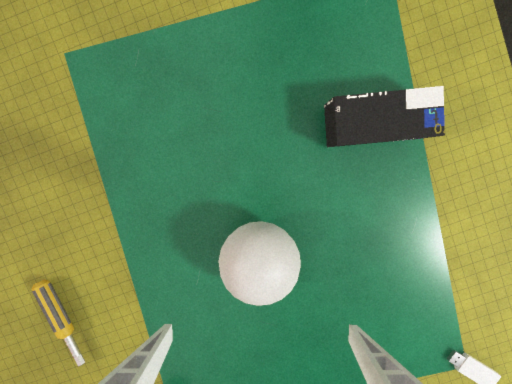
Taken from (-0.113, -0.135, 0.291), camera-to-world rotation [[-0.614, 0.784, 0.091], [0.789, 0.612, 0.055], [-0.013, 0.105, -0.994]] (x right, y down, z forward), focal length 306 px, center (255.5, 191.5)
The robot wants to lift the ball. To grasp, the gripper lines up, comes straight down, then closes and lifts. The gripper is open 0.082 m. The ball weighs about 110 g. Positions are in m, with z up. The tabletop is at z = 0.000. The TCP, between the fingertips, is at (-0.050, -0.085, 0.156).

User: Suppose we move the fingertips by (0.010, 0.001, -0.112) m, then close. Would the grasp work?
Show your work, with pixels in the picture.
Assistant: Open fingertips: (204, 267) and (302, 267)
Their height above the table: 0.045 m
Way in: clear.
The fingers overlap it by 0.025 m from their tips.
Width at the pads: 0.066 m
Once gripped, the pads press on it about 10° from head-on.
Weight: about 110 g
Center of mass: (259, 262), 0.001 m horizontally from the middle of where it's gripped
The pads can hold that.
Answer: Yes.
